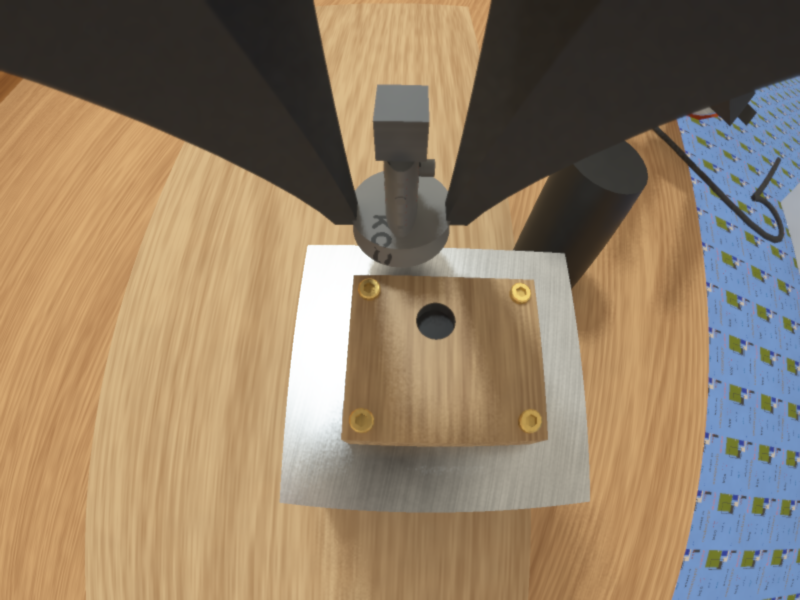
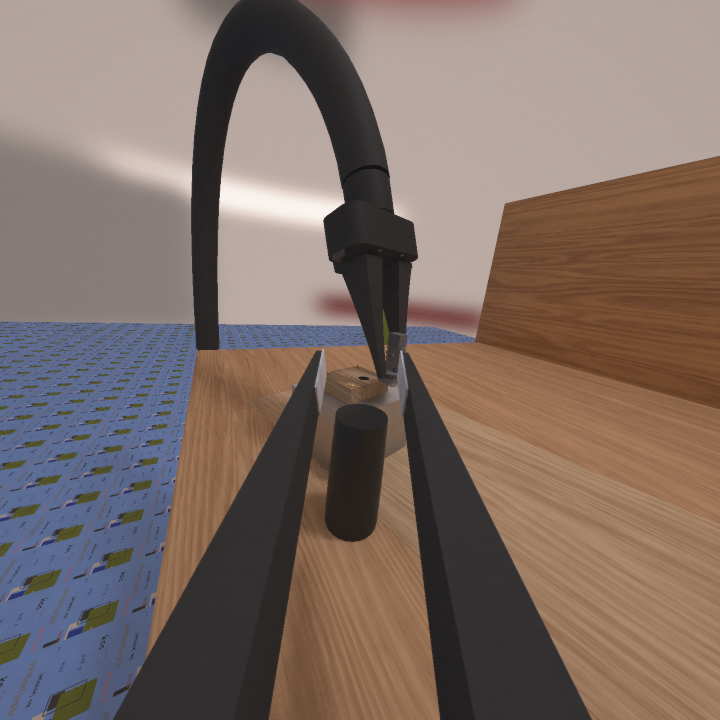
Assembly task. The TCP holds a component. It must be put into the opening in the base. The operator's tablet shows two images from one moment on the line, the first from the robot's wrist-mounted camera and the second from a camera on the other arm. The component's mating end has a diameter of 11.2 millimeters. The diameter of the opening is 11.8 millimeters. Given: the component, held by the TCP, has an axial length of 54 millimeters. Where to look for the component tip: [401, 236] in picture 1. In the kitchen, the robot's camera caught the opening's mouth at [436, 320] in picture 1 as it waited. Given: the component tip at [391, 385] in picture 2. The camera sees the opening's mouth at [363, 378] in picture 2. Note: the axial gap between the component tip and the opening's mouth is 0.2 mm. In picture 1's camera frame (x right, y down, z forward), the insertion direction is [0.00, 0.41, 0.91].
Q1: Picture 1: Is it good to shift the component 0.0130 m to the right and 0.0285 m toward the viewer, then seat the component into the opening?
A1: Yes. It's already straight, so go ahead.
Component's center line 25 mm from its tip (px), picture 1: [401, 185]
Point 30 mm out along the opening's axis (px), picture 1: [446, 272]
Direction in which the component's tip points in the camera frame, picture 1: [0.00, 0.42, 0.91]
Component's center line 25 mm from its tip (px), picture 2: [394, 361]
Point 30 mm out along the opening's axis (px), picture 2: [366, 351]
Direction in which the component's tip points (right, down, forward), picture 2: [-0.10, 0.96, 0.27]
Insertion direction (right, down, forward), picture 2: [-0.10, 0.96, 0.26]
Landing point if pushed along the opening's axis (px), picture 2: [391, 385]
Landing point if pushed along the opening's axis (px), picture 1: [401, 236]
